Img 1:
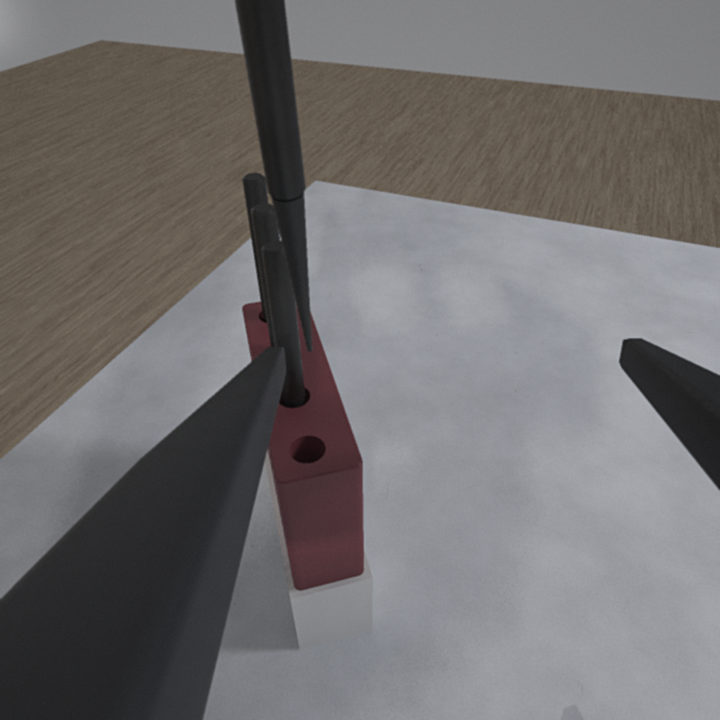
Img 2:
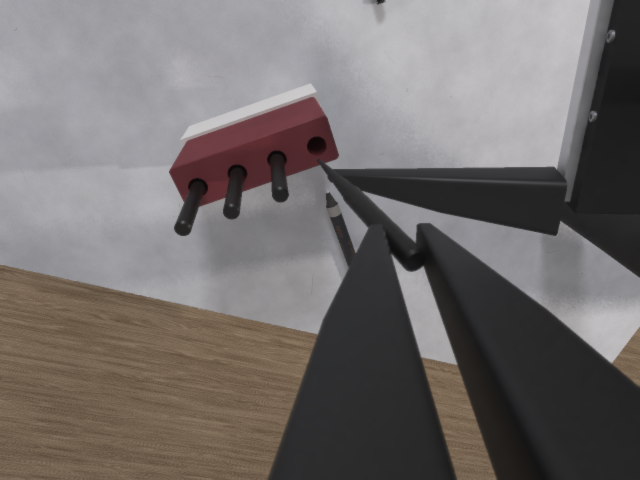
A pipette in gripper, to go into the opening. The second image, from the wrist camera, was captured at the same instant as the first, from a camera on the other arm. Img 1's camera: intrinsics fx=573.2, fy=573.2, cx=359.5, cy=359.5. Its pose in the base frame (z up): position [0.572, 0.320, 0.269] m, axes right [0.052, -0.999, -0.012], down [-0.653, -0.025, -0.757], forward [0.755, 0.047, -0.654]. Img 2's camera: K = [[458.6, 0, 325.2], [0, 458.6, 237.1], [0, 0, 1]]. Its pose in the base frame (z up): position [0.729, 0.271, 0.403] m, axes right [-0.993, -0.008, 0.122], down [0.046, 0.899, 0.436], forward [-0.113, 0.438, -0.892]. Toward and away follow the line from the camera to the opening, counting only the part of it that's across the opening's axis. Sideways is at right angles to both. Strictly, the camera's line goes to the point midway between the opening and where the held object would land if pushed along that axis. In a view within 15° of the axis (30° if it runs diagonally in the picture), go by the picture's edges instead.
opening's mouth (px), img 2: (316, 146)
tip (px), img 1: (309, 350)
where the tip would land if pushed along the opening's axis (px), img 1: (318, 441)
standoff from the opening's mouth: 41 mm
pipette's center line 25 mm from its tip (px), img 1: (301, 288)
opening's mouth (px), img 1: (307, 449)
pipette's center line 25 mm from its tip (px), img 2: (331, 173)
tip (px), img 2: (318, 159)
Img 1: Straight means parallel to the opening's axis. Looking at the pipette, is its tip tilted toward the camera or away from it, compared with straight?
away
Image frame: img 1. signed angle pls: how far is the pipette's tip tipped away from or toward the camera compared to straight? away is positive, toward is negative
+9.3°
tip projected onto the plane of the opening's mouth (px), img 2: (311, 141)
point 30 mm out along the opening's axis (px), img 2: (322, 159)
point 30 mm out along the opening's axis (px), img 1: (300, 385)
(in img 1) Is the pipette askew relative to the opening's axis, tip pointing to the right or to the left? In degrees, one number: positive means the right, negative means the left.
2.1
